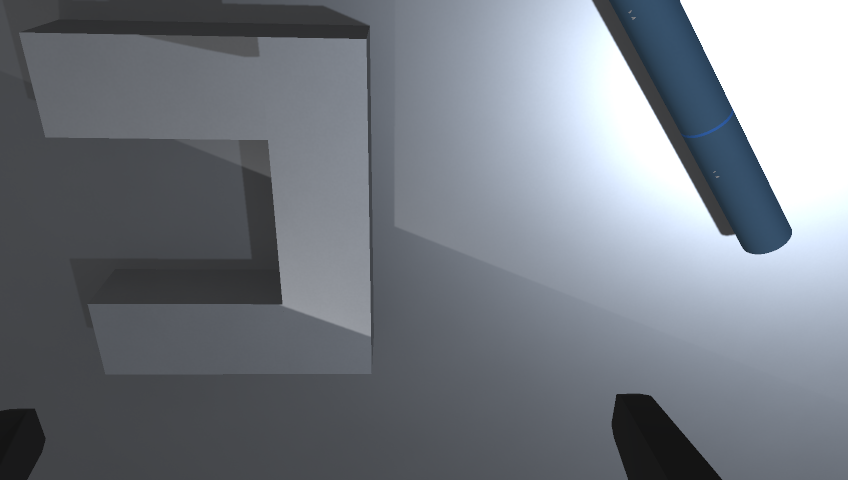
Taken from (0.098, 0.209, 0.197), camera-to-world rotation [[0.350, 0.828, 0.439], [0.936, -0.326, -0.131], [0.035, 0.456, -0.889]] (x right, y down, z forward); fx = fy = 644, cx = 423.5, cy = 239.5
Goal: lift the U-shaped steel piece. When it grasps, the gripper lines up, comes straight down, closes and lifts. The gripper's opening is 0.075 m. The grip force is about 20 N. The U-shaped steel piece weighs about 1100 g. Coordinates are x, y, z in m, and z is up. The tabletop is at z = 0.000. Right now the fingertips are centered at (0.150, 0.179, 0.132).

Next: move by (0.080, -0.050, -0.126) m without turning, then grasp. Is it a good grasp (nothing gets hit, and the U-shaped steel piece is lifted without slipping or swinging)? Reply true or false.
false

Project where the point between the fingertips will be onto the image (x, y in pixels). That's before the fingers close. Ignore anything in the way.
(328, 369)
